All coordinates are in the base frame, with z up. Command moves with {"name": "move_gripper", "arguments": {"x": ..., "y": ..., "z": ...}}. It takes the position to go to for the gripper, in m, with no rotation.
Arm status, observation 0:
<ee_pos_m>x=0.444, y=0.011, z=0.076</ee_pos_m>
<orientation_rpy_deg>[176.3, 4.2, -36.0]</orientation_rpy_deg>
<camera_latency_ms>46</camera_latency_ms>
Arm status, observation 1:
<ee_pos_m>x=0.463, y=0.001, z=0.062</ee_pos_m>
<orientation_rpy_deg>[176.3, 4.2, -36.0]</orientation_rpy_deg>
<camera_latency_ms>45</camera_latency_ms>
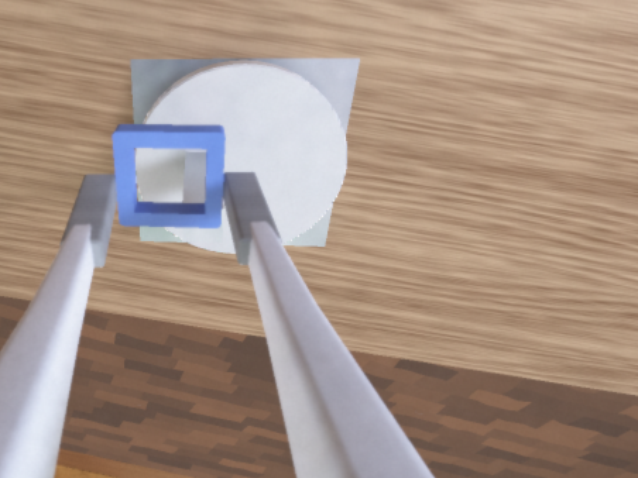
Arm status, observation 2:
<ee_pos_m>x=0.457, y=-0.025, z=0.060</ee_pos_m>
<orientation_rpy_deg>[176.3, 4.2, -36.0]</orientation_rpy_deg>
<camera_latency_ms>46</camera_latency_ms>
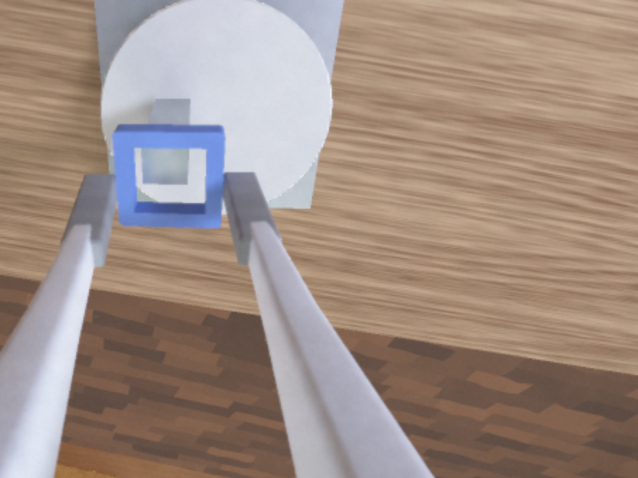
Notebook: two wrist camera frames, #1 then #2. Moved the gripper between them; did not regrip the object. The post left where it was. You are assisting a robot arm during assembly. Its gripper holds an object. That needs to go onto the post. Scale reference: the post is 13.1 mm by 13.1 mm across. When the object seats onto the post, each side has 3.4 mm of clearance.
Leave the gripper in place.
{"name": "move_gripper", "arguments": {"x": 0.457, "y": -0.025, "z": 0.060}}
